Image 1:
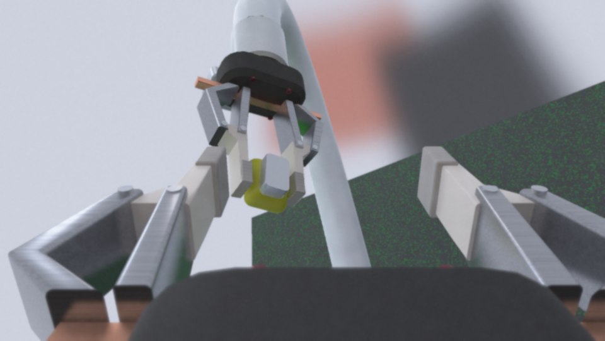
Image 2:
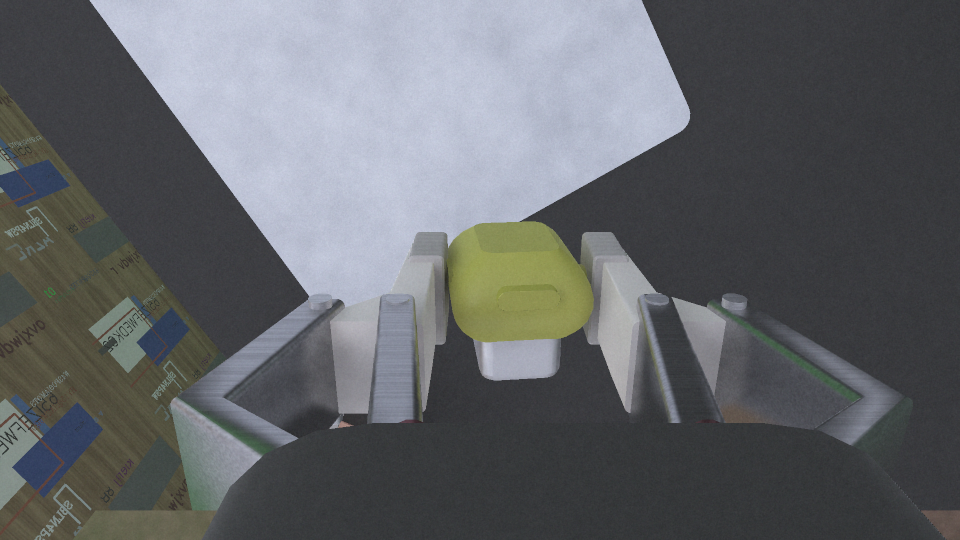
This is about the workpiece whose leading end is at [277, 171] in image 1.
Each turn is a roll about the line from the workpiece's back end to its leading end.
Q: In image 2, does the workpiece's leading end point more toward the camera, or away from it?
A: Away
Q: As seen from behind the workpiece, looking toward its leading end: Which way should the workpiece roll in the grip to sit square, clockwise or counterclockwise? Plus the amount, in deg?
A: 6° clockwise
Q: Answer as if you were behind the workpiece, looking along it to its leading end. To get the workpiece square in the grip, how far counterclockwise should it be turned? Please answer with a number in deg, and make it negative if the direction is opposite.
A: -6
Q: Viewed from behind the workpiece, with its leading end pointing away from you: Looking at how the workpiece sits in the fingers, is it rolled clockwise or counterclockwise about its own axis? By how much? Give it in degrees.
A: 6° counterclockwise
